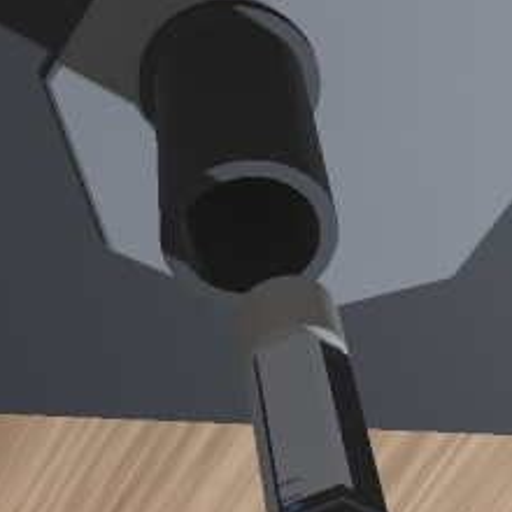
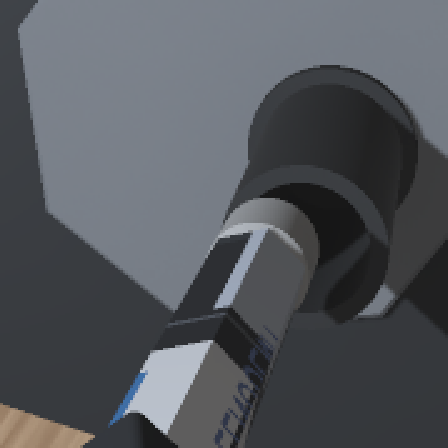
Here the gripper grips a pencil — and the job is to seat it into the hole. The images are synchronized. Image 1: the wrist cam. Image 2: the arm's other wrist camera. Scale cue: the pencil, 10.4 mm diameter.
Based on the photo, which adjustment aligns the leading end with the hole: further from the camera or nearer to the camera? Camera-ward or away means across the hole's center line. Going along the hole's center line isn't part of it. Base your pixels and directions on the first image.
nearer
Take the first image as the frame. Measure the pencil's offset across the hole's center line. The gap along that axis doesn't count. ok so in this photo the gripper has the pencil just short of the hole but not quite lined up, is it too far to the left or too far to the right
too far to the right
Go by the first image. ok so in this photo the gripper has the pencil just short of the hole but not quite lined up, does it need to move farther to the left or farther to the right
farther to the left
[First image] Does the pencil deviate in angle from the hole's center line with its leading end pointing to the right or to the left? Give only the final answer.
left
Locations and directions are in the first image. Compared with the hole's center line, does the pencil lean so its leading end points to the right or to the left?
left
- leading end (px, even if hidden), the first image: (285, 310)
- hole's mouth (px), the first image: (250, 236)
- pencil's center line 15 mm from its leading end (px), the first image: (304, 406)
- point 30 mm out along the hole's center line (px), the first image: (275, 418)
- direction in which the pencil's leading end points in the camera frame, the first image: [-0.25, -0.56, 0.79]
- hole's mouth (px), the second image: (303, 247)
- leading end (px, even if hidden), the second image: (271, 243)
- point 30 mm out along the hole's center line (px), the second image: (268, 368)
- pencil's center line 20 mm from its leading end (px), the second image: (237, 315)
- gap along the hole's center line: 9.0 mm
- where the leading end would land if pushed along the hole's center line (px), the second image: (281, 214)
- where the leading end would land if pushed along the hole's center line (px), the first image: (277, 262)
